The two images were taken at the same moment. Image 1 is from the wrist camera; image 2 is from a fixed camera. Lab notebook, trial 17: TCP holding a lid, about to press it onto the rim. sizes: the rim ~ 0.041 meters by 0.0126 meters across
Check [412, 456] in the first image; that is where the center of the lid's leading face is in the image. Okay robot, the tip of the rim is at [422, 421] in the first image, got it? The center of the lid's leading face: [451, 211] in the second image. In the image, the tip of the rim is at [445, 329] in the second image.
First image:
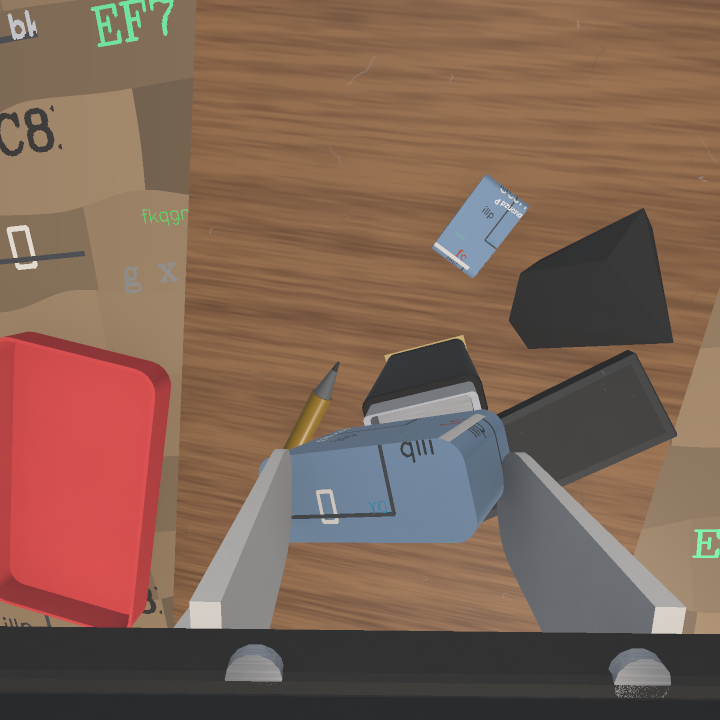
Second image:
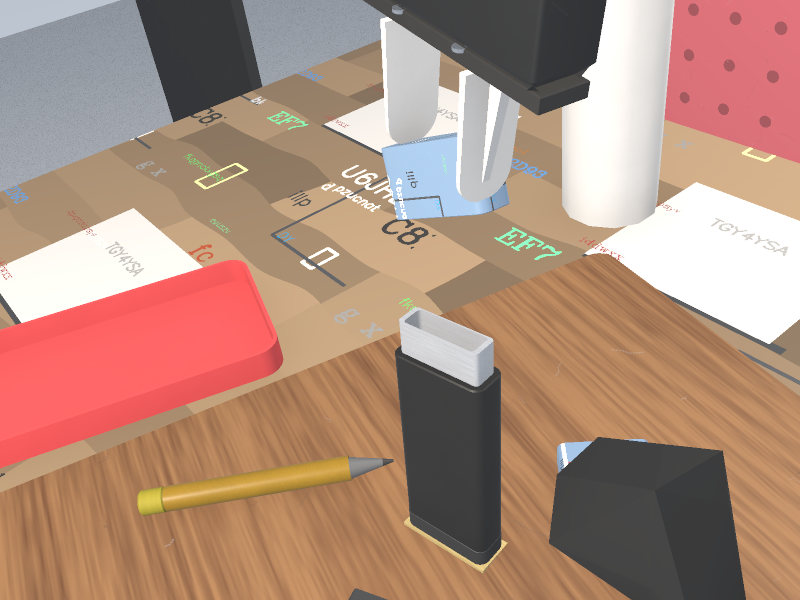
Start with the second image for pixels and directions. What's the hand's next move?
Tilt the lid's tail end 9.3 deg right and 19.4 deg towards the camera, pivoting on its leading end. Move the lid 4.5 mm left and 4.8 mm towards the camera. Then guide it straight on.

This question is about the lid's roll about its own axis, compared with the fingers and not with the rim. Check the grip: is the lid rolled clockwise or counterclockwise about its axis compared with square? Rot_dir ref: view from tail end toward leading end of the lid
counterclockwise
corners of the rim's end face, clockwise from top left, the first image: [362, 417], [476, 390], [485, 425], [371, 450]
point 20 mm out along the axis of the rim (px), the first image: [421, 439]
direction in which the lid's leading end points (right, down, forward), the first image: [0.50, -0.09, 0.86]
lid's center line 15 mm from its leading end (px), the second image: [443, 172]
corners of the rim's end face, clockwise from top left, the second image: [397, 320], [416, 306], [495, 339], [476, 355]
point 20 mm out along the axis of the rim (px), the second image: [443, 289]
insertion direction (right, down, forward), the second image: [0.07, 0.82, 0.56]
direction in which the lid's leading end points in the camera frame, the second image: [0.22, 0.94, 0.25]
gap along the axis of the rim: 52.0 mm
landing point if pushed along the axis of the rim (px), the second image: [455, 322]
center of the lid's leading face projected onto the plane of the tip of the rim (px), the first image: [419, 402]

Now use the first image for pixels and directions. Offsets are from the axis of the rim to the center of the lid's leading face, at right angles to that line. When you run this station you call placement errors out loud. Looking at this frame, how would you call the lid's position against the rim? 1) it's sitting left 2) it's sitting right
1

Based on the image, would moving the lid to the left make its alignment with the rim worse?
Yes
